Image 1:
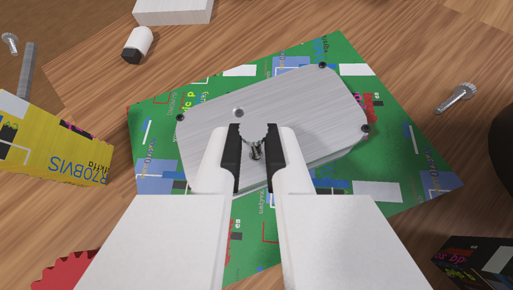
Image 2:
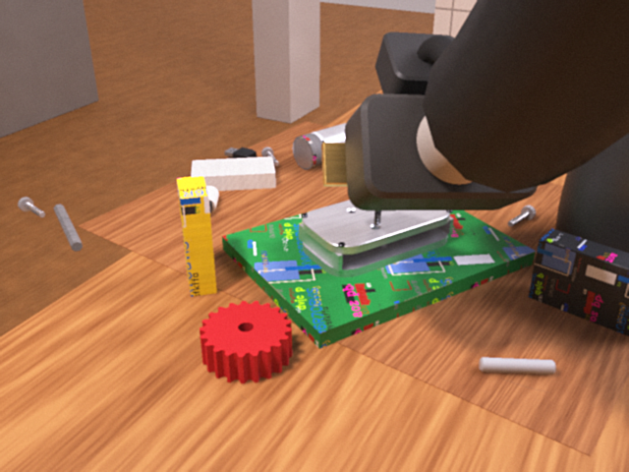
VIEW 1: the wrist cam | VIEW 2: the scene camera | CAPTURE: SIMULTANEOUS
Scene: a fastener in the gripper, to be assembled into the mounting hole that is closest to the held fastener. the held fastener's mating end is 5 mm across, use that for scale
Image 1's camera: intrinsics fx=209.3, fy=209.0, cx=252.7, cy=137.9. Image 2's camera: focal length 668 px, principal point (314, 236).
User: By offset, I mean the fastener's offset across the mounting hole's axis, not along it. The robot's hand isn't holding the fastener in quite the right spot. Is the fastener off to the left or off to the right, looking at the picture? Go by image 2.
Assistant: It's off to the right.
